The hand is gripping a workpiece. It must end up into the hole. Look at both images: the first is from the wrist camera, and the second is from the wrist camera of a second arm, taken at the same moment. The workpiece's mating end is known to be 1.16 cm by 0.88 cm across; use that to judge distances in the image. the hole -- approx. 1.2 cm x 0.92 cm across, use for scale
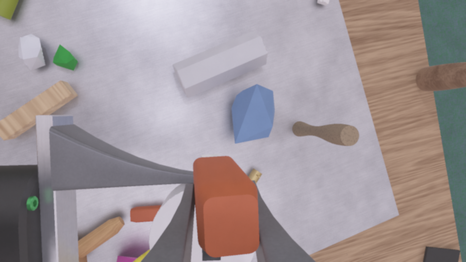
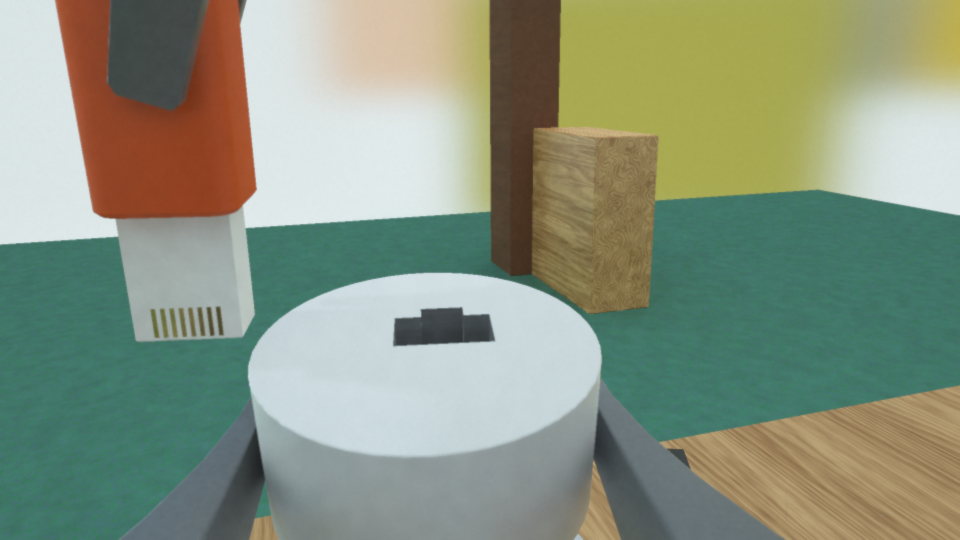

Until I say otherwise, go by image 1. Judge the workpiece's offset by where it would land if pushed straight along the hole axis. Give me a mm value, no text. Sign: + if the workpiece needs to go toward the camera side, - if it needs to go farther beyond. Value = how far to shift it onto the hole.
-29
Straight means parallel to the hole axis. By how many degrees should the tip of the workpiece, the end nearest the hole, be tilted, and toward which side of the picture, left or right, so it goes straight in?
5° to the right
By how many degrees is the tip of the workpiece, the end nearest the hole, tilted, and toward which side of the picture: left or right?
5° to the left
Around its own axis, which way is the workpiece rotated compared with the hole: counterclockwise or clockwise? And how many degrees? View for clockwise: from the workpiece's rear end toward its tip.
Counterclockwise, 2°
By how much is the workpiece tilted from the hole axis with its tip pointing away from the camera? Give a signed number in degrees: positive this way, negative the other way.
0
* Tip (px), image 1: [210, 169]
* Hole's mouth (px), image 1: [211, 245]
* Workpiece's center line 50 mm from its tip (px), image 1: [227, 214]
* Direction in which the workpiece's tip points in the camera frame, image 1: [-0.14, -0.06, 0.99]
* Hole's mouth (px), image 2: [443, 329]
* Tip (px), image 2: [198, 328]
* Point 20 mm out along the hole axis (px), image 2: [439, 169]
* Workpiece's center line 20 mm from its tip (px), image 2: [175, 159]
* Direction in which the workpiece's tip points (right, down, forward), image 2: [-0.01, 0.95, 0.31]
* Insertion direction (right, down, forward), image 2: [0.00, 0.92, 0.39]
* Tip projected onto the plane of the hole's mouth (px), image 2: [200, 338]
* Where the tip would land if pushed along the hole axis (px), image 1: [210, 169]
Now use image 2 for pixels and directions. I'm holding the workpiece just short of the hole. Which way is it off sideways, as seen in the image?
Left.
